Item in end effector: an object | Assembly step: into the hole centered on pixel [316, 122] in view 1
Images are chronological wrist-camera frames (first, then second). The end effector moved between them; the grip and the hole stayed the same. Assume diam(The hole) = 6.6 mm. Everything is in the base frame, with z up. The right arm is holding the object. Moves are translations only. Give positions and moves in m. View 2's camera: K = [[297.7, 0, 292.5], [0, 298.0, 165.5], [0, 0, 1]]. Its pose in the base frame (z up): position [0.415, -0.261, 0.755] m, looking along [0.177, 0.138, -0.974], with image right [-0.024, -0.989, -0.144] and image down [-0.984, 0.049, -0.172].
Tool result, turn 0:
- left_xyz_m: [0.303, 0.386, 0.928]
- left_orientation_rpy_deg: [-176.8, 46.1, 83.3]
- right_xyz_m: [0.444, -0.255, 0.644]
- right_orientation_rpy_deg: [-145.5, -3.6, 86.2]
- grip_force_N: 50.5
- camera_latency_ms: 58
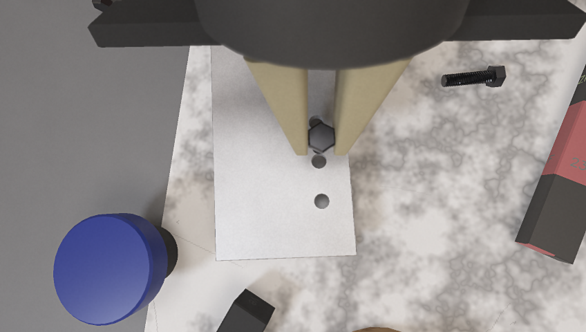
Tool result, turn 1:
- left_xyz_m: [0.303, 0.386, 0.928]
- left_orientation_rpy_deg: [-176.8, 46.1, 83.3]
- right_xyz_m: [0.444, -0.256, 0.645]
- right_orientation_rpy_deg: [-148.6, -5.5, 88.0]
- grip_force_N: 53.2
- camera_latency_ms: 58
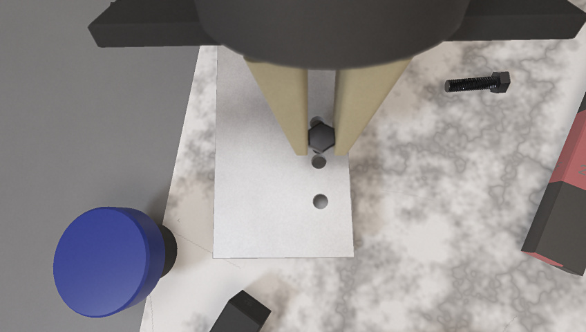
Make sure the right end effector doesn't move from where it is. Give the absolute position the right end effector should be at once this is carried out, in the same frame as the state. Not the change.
[0.444, -0.256, 0.645]
